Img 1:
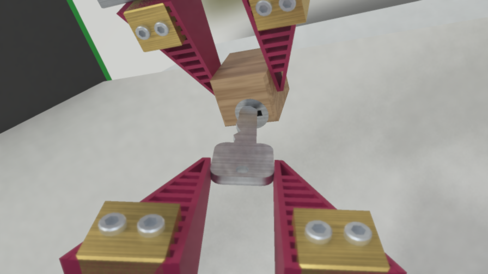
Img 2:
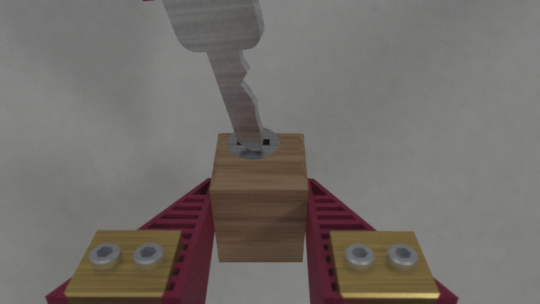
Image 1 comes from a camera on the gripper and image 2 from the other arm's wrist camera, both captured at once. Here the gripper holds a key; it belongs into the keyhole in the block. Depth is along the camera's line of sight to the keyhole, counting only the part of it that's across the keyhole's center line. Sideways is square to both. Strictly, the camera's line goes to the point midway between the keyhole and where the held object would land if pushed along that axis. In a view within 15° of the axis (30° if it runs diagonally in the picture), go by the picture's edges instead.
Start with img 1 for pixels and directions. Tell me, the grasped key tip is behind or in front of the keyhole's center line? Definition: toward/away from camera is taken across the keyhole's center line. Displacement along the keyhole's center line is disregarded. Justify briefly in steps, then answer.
Img 1: tip at (247, 108), keyhole at (251, 114)
Img 2: tip at (256, 148), keyhole at (253, 142)
Let g be the gap along the axis, d the offset away from img 1's camera, and s the offset to the right in img 1
s ≈ -2.7 mm
In img 1 it looks -1.4 mm out along the axis: 0.55 g + 0.83 d + 0.01 s = -1.4
In img 2 it looks -1.6 mm out along the axis: 0.78 g + 0.48 d + 0.4 s = -1.6
Solving: g = 0.6 mm, d = -2.0 mm
Answer: In front
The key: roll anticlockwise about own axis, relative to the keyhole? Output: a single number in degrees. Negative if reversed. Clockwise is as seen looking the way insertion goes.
-16
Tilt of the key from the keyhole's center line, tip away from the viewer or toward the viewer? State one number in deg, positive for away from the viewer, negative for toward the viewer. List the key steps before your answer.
If it were straight, the key would be seen about 33° from end-on
It's seen about 26° from end-on
Its back end leans 33 - 26 = 7° toward the viewer, so its tip points away from the viewer
Answer: +7
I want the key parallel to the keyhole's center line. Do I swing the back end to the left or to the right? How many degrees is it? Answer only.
Left, 9°
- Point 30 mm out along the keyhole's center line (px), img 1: (232, 156)
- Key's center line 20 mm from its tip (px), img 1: (245, 132)
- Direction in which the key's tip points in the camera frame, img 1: [0.03, -0.52, 0.86]
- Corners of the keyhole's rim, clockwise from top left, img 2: (237, 139), (269, 139), (269, 145), (236, 145)
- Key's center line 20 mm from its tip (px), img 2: (236, 85)
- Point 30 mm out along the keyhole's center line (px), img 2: (249, 39)
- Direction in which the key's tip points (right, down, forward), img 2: [0.21, 0.73, 0.65]
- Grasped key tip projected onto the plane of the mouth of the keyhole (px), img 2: (256, 149)
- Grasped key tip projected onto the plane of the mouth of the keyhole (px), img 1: (247, 107)
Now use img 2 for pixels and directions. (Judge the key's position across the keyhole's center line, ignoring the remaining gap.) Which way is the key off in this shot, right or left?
It's off to the right.
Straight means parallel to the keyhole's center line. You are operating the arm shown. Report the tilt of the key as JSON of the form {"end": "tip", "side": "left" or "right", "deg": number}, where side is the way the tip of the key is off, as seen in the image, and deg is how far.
{"end": "tip", "side": "right", "deg": 12}
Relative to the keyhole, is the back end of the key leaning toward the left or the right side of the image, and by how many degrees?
Toward the left side, 12 degrees
